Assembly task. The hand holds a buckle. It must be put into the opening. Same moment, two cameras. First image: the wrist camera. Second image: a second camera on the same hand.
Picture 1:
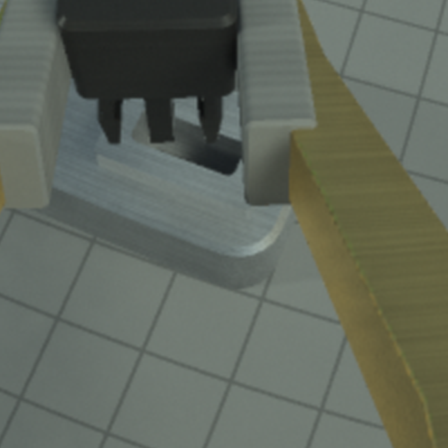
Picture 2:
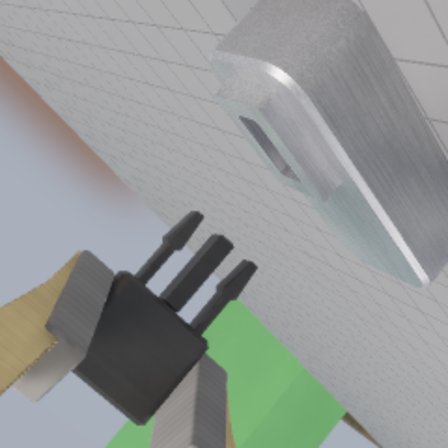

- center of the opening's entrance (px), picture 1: (188, 141)
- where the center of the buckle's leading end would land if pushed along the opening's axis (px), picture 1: (169, 181)
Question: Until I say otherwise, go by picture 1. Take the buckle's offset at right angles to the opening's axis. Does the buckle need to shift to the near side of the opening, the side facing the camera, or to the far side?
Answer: far
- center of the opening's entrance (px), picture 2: (270, 149)
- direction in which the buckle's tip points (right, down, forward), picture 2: [0.64, -0.74, 0.21]
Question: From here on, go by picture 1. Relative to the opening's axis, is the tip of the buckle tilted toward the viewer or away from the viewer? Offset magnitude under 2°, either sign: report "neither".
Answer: neither
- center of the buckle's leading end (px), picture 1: (162, 127)
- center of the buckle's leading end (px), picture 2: (224, 238)
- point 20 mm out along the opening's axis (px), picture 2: (210, 217)
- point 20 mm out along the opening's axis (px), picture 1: (184, 90)
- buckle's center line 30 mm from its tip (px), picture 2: (125, 354)
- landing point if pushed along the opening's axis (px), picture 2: (294, 158)
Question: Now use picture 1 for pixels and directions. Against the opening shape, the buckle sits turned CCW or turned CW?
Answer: CCW
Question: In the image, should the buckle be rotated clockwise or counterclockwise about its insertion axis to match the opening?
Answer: clockwise
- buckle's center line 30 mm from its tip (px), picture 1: (150, 30)
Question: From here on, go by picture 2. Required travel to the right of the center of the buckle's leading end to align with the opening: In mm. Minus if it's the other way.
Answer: -5.1
